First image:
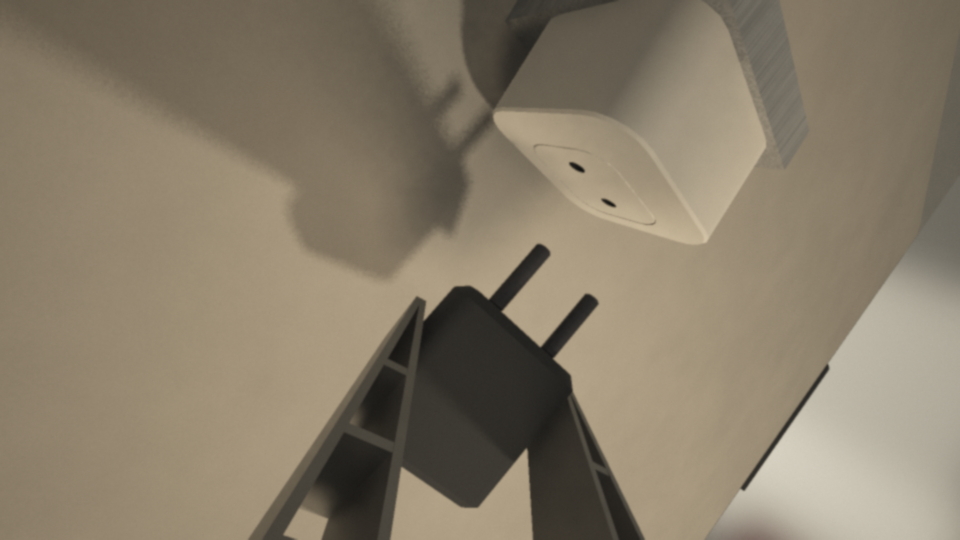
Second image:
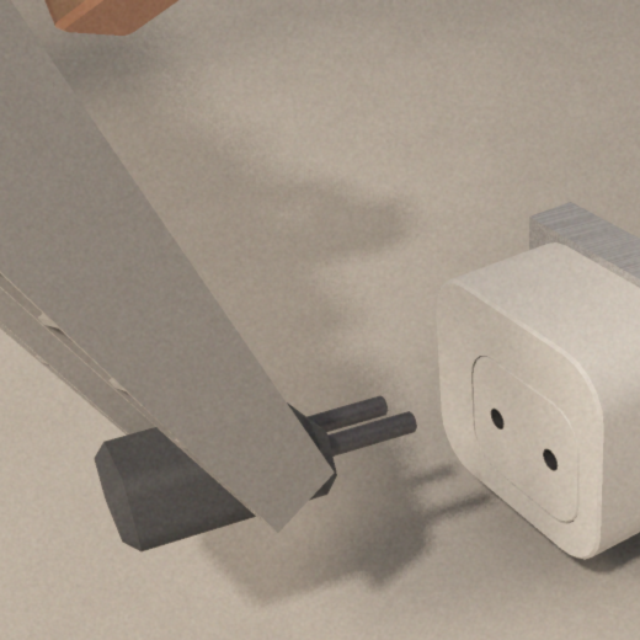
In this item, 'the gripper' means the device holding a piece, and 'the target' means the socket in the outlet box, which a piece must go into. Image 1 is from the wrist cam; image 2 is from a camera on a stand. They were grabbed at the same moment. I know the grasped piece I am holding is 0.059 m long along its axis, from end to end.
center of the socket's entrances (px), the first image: (593, 186)
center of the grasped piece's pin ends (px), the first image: (569, 273)
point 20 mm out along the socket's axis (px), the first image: (557, 244)
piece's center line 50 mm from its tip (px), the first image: (436, 430)
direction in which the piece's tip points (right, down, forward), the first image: [0.66, -0.75, 0.10]
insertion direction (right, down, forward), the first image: [0.53, -0.85, 0.00]
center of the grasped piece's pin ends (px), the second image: (399, 412)
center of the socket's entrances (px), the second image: (523, 438)
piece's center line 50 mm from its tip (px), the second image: (156, 483)
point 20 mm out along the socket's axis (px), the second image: (447, 473)
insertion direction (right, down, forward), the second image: [0.82, -0.33, 0.47]
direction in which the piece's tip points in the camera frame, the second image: [0.91, -0.26, 0.32]
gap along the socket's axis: 0.0269 m
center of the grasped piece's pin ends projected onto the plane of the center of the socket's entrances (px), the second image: (504, 368)
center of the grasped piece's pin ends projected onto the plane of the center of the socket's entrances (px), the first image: (626, 182)
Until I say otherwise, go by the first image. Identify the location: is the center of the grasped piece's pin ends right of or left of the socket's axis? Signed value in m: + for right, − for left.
0.0069
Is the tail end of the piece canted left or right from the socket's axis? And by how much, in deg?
left, 8.2°
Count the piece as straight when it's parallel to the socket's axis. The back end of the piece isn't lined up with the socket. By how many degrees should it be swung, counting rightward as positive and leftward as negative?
+8.2°
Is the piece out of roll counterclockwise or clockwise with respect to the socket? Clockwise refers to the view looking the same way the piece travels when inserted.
counterclockwise
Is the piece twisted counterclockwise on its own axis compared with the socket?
yes
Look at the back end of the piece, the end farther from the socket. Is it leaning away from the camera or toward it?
Toward it
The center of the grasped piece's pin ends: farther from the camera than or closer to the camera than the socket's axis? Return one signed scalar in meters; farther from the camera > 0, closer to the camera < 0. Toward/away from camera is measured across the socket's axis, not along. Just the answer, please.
-0.0148
